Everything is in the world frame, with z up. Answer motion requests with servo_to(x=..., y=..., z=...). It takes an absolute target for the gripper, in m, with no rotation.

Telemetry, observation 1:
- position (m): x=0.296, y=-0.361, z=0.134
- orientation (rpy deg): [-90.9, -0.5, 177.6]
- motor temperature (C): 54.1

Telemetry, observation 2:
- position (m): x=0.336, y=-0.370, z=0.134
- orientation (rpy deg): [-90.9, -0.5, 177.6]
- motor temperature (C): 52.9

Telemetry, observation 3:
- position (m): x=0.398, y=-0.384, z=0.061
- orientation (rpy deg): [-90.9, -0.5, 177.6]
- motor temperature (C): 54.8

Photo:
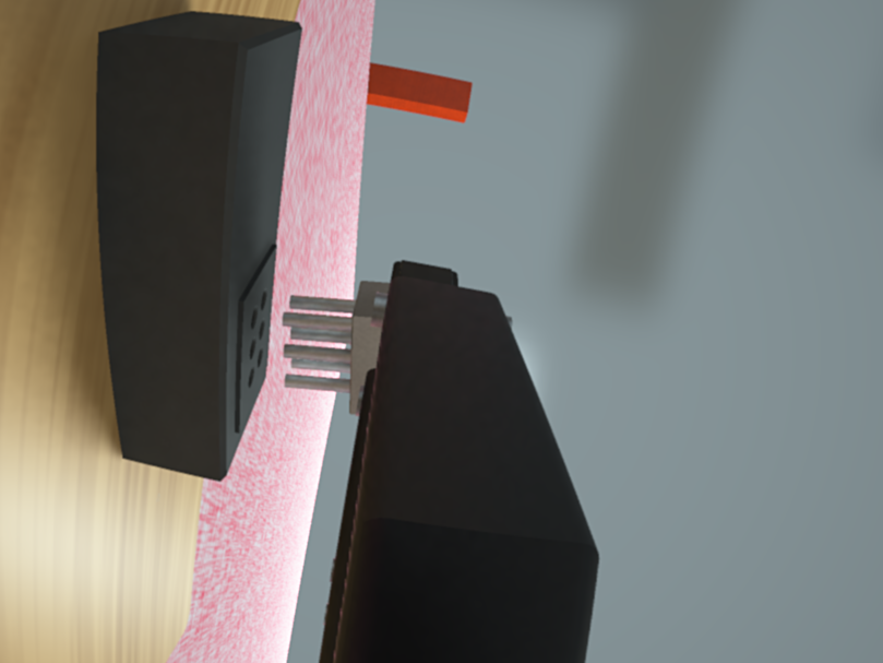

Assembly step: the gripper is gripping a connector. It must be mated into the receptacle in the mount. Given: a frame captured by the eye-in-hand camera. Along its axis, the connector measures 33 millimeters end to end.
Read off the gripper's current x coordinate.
0.398 m
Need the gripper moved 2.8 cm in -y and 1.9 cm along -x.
servo_to(x=0.379, y=-0.412, z=0.061)
